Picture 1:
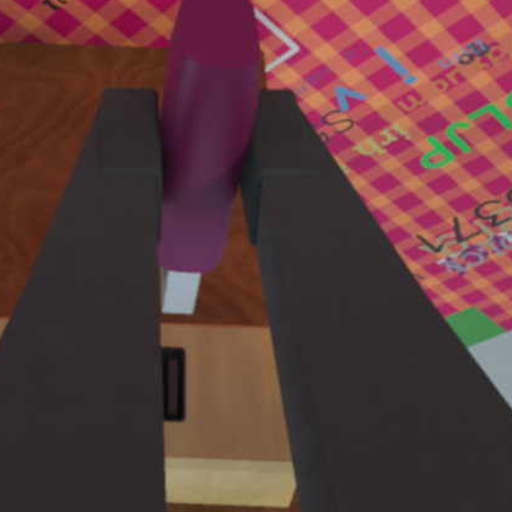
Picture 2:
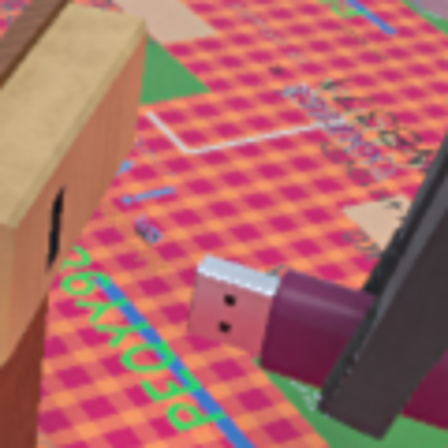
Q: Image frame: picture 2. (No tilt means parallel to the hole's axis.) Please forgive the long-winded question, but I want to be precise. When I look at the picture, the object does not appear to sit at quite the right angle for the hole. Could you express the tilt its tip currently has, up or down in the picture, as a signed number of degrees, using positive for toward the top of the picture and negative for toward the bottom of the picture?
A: +3°

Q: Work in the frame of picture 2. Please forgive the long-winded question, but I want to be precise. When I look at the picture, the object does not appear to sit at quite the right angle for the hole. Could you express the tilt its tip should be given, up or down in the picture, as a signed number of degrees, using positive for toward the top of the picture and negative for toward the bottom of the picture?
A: -3°

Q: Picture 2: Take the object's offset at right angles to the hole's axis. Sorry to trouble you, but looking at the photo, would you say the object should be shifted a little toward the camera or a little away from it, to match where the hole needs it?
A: toward

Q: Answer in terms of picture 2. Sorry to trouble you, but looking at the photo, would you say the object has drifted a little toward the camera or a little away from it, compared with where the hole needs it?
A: away

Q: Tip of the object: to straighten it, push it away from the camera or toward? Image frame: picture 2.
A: Toward

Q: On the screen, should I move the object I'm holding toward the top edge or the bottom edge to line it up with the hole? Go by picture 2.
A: top

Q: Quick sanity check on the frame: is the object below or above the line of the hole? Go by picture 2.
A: Below

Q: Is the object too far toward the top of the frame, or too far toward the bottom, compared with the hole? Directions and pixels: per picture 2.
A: Too far toward the bottom
